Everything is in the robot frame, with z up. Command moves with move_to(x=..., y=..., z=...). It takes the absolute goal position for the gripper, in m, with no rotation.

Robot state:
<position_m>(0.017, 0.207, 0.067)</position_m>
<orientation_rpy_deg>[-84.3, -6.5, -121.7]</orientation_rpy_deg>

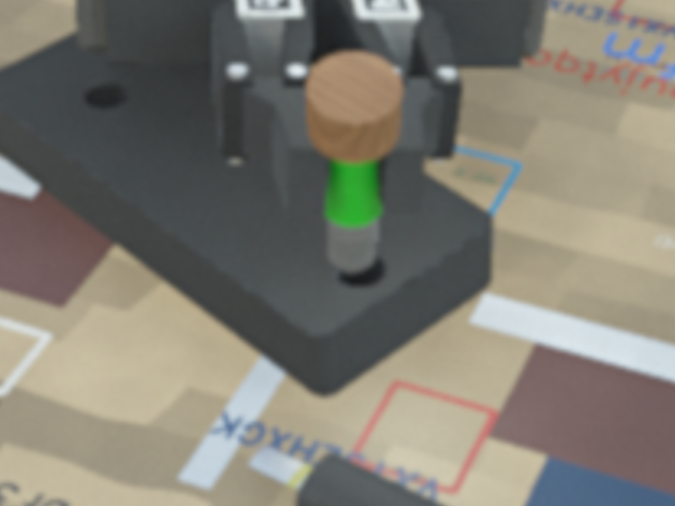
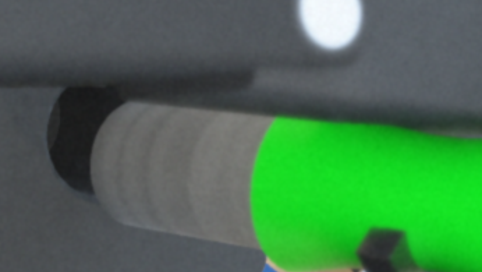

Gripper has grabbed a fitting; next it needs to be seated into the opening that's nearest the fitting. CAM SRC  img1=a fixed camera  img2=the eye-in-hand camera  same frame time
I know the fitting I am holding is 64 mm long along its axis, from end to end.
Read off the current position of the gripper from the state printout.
(0.017, 0.207, 0.067)

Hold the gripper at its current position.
move_to(x=0.017, y=0.207, z=0.067)

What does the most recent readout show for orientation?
[-84.3, -6.5, -121.7]
